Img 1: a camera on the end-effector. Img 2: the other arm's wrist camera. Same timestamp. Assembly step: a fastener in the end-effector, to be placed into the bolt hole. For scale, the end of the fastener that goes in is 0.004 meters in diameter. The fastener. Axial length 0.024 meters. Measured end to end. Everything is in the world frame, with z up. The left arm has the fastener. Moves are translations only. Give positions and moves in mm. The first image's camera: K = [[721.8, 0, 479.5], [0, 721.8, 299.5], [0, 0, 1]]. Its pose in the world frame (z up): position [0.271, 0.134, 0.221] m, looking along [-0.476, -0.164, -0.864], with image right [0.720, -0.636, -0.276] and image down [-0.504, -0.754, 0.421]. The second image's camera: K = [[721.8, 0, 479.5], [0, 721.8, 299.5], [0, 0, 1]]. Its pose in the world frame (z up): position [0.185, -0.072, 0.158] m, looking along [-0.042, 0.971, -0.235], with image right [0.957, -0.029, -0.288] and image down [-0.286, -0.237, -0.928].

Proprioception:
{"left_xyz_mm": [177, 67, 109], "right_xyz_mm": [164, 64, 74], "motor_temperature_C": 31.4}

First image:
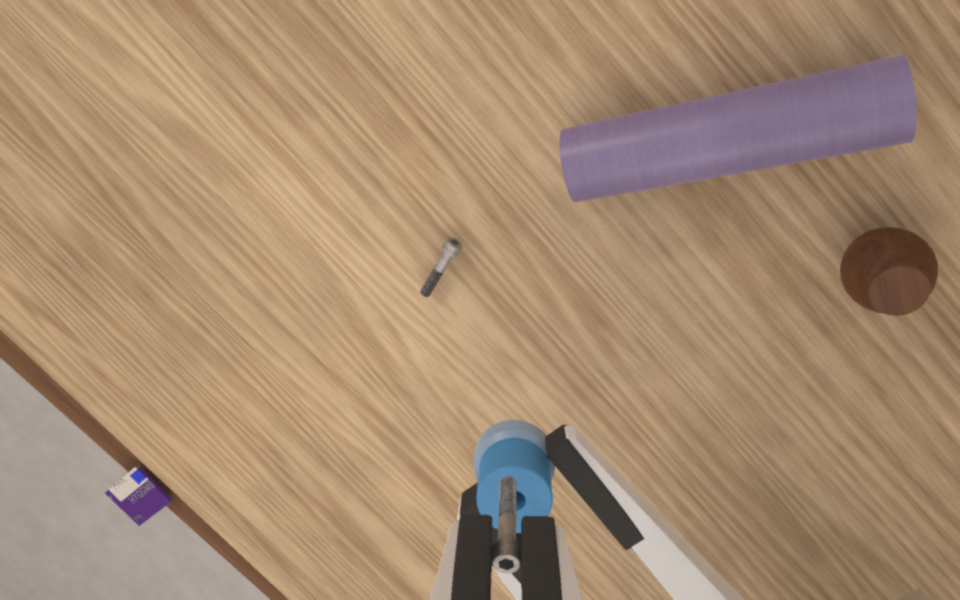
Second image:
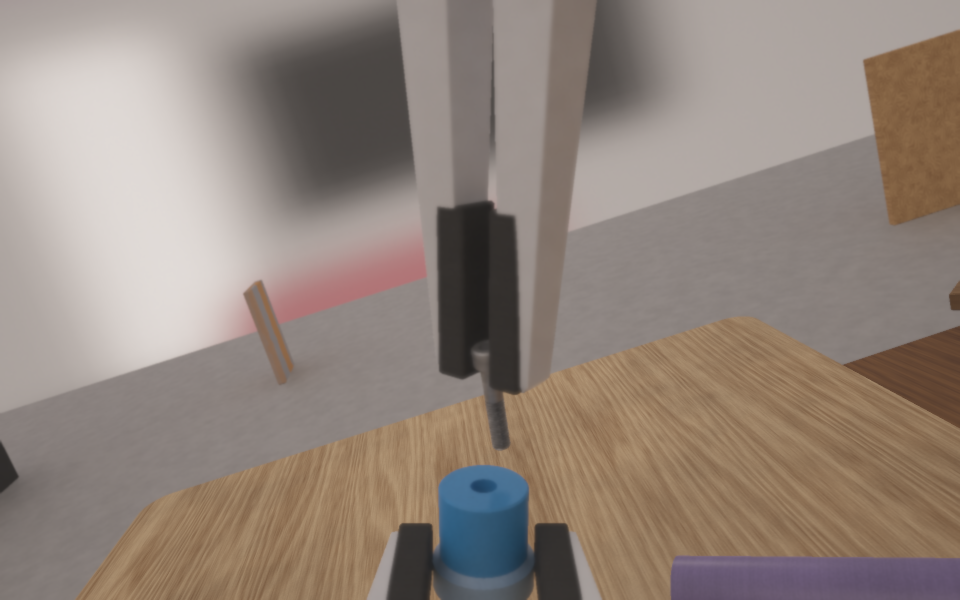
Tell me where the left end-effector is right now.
[177, 67, 109]
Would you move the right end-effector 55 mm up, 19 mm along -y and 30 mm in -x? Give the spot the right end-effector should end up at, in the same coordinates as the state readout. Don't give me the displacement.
[134, 45, 129]
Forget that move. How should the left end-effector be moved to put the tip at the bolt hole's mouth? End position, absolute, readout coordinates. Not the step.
[172, 60, 105]
